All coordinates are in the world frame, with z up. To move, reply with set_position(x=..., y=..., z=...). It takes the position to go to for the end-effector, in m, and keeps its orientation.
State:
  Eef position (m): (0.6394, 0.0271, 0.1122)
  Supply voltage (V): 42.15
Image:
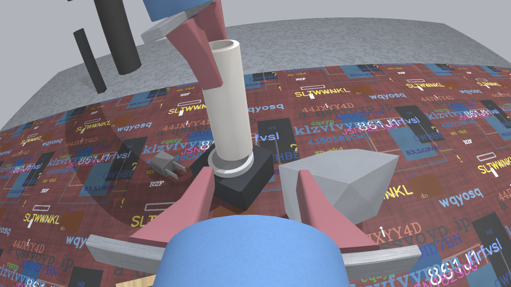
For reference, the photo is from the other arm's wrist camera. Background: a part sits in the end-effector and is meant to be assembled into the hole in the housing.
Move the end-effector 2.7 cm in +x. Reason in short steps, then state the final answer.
Now at (0.6394, 0.0271, 0.1122)
Move by (0.0270, 0.0000, 0.0000)
x: 0.6394 + 0.0270 = 0.6664
y: 0.0271 + 0.0000 = 0.0271
z: 0.1122 + 0.0000 = 0.1122
=> set_position(x=0.6664, y=0.0271, z=0.1122)
